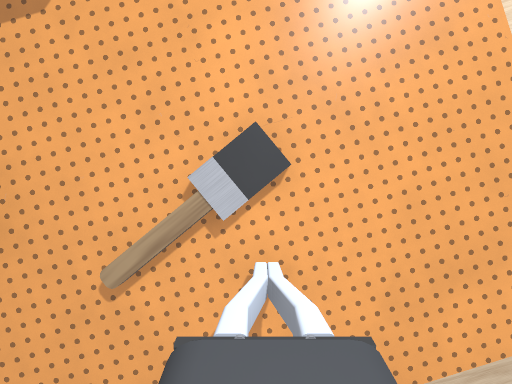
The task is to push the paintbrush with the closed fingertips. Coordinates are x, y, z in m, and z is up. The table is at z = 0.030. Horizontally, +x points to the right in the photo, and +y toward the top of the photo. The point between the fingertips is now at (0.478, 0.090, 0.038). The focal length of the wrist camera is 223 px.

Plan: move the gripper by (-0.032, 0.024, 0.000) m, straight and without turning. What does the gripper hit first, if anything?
Nothing
